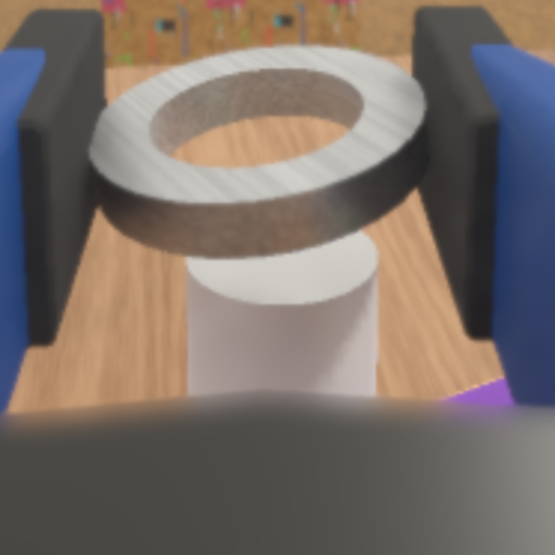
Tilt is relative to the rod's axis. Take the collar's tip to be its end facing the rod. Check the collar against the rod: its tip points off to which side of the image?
Right

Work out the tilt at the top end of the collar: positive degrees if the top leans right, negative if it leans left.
-6.7°

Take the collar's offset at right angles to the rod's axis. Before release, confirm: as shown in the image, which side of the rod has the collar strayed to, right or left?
Left

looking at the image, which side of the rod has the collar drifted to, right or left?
left

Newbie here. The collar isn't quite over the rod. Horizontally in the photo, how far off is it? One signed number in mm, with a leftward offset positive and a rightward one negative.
+2.0 mm

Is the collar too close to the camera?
Yes.

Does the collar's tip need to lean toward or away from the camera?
It needs to lean toward the camera.
